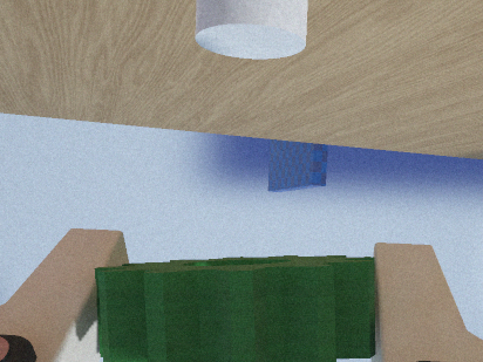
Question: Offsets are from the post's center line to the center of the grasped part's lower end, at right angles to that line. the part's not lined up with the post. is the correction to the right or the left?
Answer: to the right
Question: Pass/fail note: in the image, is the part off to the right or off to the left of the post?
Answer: Off to the left
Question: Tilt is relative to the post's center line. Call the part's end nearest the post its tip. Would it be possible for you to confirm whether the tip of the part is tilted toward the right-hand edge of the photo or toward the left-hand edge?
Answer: It is tilted toward the left-hand edge.
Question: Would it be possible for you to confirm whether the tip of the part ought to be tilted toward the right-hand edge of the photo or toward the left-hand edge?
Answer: It ought to be tilted toward the right-hand edge.
